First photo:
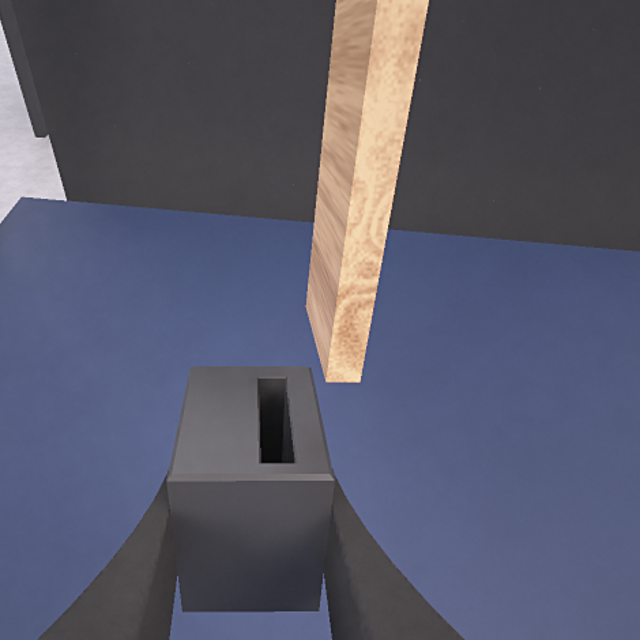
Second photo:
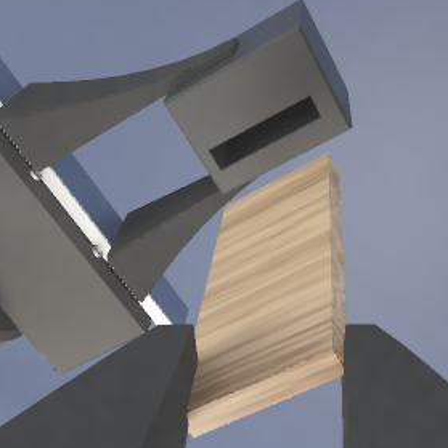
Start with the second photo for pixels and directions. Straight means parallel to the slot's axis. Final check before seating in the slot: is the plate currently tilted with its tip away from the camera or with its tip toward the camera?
It is tilted with its tip 2.3° toward the camera.
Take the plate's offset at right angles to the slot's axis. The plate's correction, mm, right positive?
-7.6 mm
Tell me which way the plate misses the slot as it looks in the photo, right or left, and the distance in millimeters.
Right, 7.6 millimeters
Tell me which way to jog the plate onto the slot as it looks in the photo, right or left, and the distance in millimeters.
Left, 7.6 millimeters
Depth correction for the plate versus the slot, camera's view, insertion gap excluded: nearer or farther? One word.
nearer
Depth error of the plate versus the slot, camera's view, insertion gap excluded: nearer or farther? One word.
farther
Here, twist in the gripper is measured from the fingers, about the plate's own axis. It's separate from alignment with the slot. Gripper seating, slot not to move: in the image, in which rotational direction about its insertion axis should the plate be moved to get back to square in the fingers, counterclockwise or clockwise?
Clockwise
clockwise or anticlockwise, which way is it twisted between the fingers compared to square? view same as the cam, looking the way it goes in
anticlockwise
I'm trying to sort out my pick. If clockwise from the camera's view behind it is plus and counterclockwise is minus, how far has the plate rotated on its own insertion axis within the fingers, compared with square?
-28.9°
